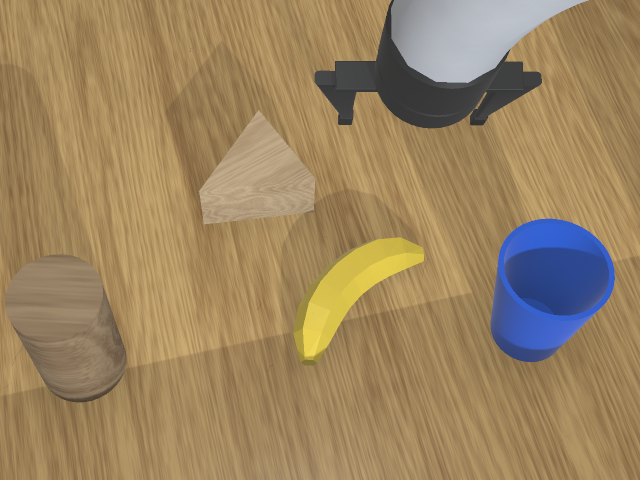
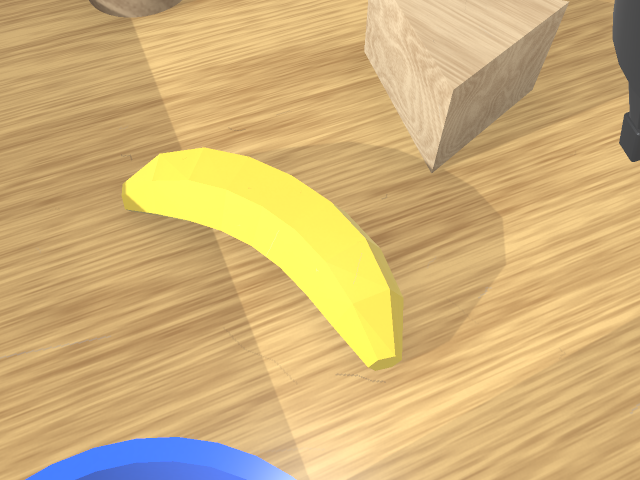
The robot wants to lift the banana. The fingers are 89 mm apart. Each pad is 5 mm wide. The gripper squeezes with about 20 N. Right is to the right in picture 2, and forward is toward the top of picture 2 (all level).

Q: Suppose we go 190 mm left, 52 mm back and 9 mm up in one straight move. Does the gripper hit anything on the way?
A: Yes
